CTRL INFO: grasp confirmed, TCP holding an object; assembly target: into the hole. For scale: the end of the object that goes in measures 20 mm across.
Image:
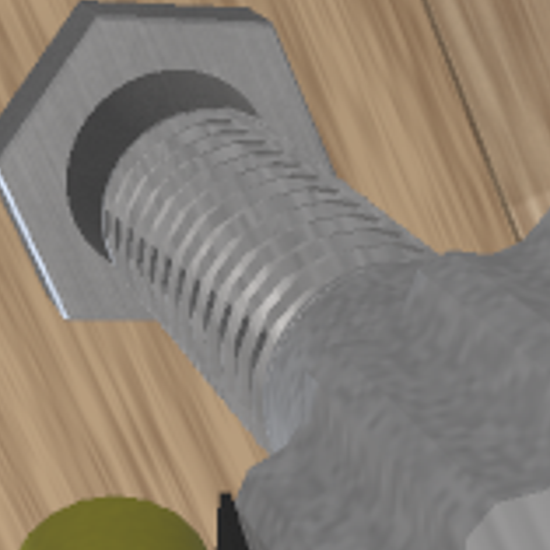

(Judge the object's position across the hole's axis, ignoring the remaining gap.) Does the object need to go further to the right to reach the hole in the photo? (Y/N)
N

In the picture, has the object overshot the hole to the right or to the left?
It has overshot to the right.

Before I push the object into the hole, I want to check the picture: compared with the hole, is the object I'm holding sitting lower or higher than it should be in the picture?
lower

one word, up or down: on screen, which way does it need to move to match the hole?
up

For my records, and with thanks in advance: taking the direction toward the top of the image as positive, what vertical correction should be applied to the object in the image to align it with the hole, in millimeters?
+1.3 mm
